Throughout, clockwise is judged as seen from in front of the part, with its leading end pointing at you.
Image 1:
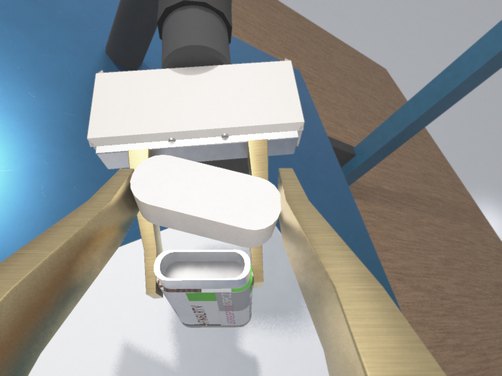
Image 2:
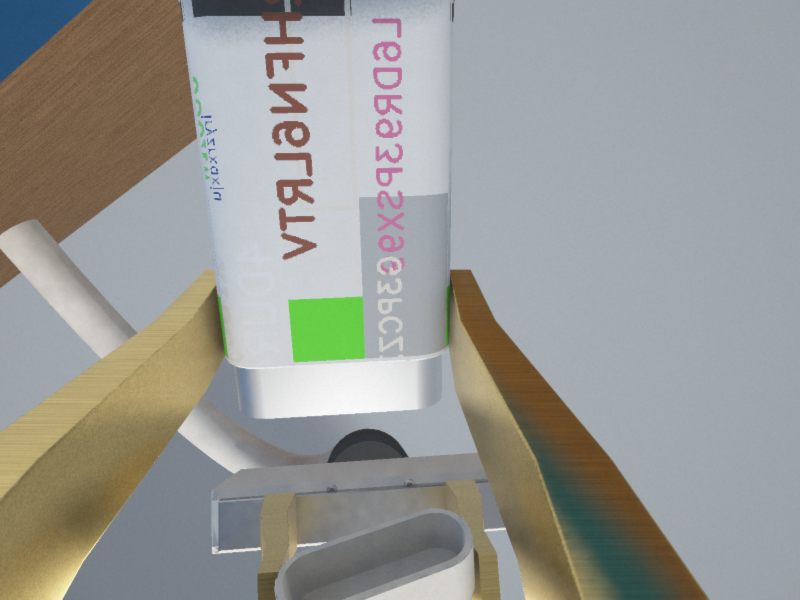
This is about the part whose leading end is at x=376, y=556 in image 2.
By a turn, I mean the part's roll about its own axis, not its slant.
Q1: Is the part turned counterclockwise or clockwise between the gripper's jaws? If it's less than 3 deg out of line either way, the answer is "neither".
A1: counterclockwise

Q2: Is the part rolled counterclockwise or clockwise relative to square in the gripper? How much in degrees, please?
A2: counterclockwise, 14 deg
